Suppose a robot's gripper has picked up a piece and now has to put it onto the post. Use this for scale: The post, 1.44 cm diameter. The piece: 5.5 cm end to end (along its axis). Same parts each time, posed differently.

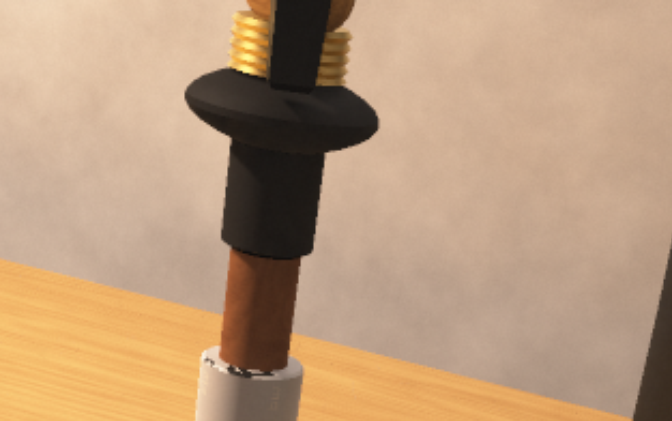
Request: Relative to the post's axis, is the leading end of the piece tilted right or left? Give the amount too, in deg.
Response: 0°
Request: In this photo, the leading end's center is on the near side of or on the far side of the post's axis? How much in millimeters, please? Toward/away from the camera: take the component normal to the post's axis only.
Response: Near side, 0.1 mm
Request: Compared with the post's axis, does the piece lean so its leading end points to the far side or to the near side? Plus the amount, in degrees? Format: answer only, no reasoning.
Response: 0°
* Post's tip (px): [266, 249]
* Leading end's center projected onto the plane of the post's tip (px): [266, 250]

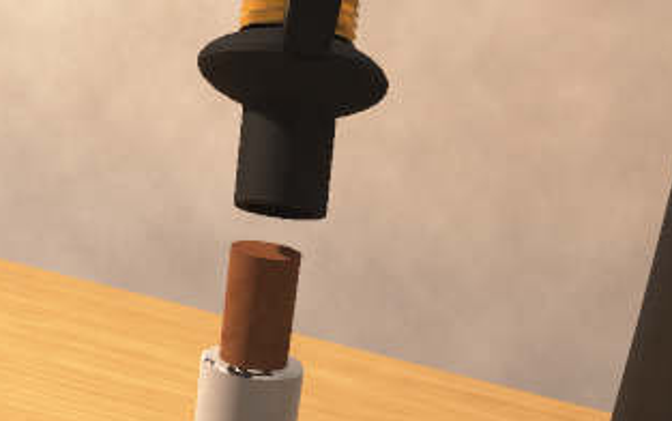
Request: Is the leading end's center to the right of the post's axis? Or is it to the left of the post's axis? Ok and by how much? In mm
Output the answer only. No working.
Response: Right, 1.8 mm
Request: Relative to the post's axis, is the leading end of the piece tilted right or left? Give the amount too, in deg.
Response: Right, 1°
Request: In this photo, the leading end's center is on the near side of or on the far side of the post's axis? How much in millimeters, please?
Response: Far side, 0.1 mm
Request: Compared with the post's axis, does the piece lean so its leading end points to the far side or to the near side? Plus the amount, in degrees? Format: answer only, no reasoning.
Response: Near side, 20°
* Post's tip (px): [266, 249]
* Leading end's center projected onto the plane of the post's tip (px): [275, 251]

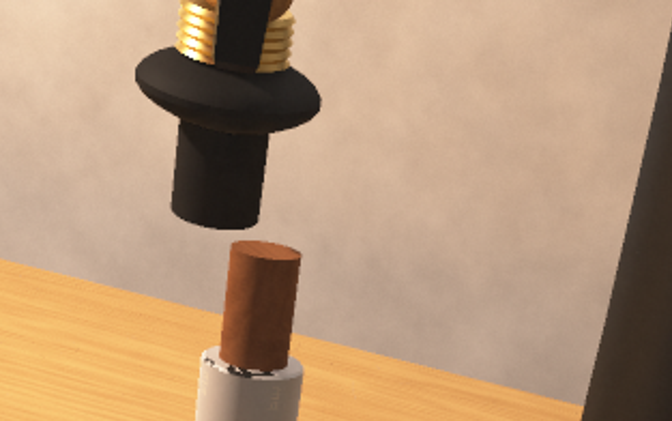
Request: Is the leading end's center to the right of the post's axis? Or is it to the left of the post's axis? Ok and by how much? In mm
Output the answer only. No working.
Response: Left, 11.4 mm
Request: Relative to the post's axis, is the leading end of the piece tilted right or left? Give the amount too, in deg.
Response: Left, 1°
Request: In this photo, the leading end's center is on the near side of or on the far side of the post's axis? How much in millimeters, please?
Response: Far side, 20.2 mm
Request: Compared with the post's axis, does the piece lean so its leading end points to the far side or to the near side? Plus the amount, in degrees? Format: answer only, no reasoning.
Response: Far side, 6°
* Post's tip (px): [266, 249]
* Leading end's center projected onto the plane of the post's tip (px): [214, 220]

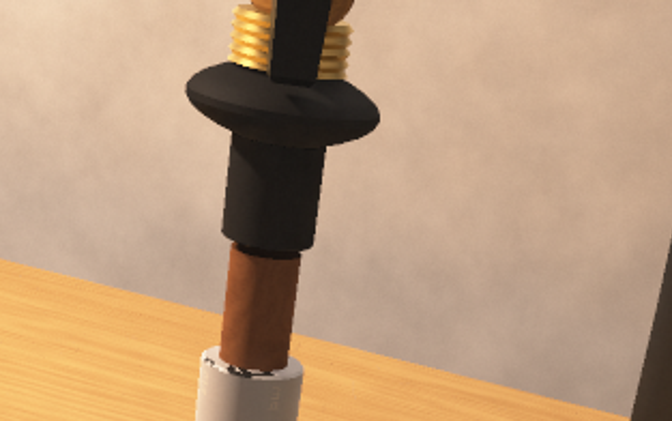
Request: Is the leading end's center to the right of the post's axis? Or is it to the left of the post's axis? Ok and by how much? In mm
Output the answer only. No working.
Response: 0.0 mm
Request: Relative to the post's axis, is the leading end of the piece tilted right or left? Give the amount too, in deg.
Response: 0°
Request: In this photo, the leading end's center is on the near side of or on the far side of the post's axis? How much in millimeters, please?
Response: 0.0 mm
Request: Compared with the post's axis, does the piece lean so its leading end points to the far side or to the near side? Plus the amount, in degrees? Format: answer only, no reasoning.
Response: 0°
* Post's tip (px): [266, 249]
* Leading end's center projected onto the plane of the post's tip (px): [266, 249]

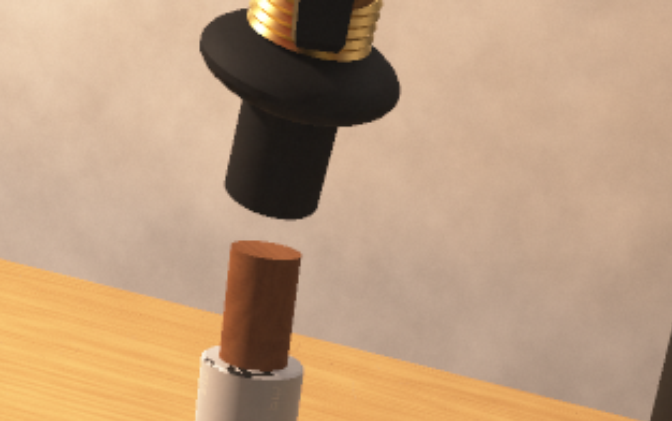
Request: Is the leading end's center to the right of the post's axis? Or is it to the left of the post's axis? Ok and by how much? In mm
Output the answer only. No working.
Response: Left, 0.4 mm
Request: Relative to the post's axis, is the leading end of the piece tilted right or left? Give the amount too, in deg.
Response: Left, 6°
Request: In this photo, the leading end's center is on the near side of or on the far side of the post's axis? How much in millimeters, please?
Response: Near side, 4.2 mm
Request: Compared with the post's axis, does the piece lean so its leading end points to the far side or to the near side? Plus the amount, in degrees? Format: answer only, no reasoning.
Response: Far side, 15°
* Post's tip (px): [266, 249]
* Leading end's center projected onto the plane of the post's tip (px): [264, 254]

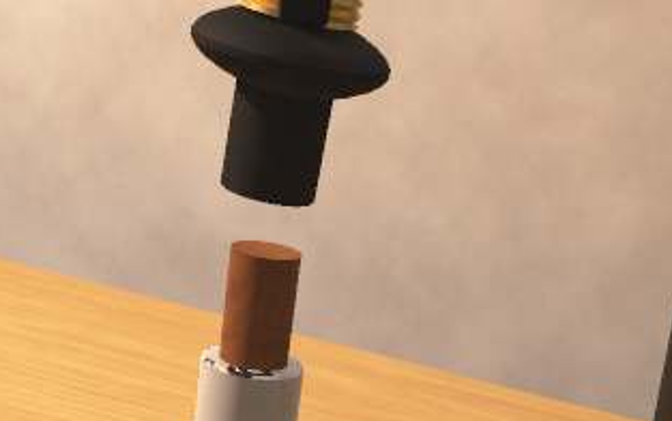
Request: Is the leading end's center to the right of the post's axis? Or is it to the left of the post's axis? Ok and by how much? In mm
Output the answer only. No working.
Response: Left, 1.1 mm
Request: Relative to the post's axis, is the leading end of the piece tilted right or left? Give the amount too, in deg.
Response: Left, 3°
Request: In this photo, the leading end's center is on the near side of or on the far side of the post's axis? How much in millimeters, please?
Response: Near side, 4.6 mm
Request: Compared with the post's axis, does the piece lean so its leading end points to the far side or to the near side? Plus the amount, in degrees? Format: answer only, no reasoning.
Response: Far side, 1°
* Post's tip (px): [266, 249]
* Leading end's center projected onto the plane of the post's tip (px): [260, 254]

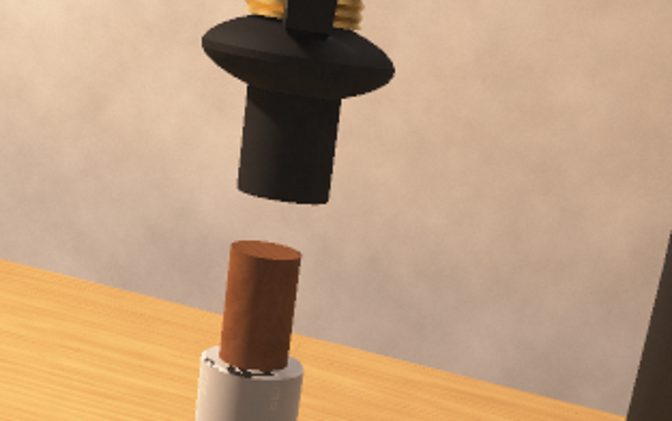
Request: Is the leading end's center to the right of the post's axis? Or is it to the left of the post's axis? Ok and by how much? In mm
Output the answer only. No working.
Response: Right, 2.0 mm
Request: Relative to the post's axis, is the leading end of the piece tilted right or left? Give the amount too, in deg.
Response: 0°
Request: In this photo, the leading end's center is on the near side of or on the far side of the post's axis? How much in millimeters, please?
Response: Far side, 4.6 mm
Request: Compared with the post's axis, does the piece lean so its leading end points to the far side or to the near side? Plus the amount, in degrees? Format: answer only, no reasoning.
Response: Near side, 4°
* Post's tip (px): [266, 249]
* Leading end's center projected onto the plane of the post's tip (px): [276, 246]

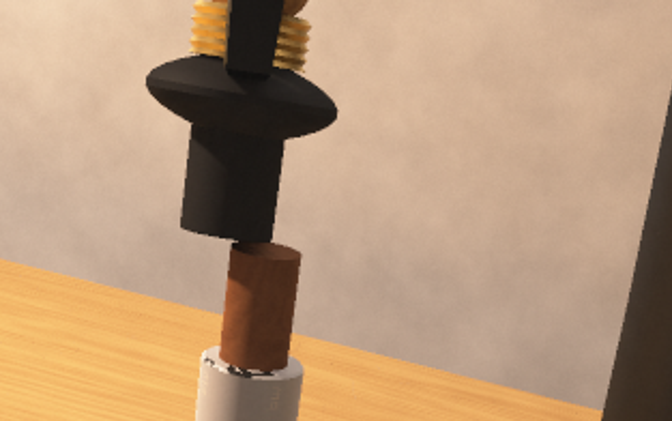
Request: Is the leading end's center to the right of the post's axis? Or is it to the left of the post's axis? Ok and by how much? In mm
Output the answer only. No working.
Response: Left, 8.4 mm
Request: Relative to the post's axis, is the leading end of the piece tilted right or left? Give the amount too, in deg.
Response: Left, 1°
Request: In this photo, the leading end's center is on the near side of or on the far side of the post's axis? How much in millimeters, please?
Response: Far side, 2.3 mm
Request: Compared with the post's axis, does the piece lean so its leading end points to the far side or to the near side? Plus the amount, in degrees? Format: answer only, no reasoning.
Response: Near side, 8°
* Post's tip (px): [266, 249]
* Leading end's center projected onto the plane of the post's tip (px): [225, 241]
